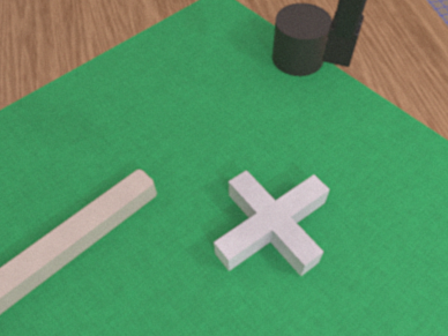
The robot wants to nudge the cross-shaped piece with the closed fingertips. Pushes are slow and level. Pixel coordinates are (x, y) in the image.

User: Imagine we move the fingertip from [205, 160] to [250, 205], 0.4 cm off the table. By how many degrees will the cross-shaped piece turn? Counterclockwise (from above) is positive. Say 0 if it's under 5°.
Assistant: 0
